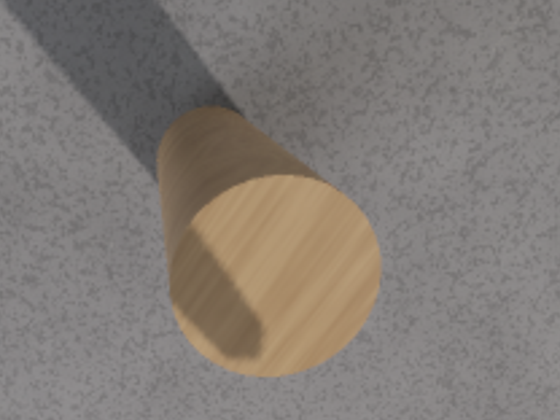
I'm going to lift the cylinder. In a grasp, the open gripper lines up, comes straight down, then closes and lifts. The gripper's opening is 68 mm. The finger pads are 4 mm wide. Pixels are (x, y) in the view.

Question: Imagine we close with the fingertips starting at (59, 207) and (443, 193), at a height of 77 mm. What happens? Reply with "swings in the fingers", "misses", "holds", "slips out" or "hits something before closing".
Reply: holds
